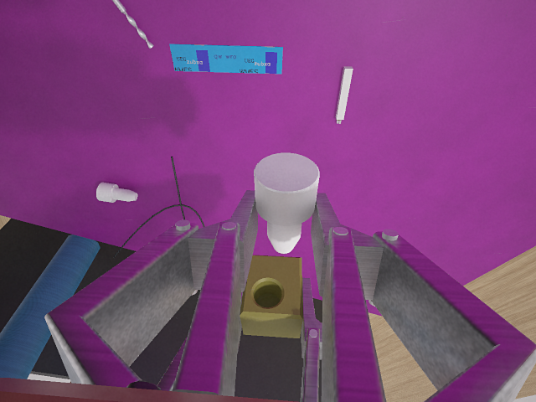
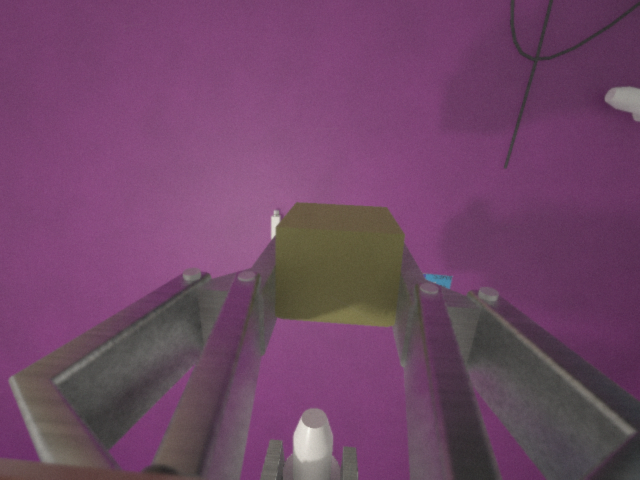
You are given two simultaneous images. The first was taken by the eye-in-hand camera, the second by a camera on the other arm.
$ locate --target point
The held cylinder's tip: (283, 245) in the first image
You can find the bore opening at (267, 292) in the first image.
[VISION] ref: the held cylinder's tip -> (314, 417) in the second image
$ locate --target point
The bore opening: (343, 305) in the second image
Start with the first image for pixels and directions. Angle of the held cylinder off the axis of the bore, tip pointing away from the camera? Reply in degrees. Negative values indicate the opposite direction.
-0.4
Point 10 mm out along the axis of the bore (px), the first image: (267, 284)
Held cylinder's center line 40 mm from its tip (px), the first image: (286, 184)
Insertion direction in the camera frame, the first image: [0.01, 0.72, 0.69]
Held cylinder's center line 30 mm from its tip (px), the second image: (311, 474)
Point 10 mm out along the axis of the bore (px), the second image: (342, 329)
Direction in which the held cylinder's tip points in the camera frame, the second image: [0.04, -0.96, -0.28]
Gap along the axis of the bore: 50.4 mm
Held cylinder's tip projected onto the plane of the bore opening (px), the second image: (319, 304)
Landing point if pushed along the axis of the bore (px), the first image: (281, 294)
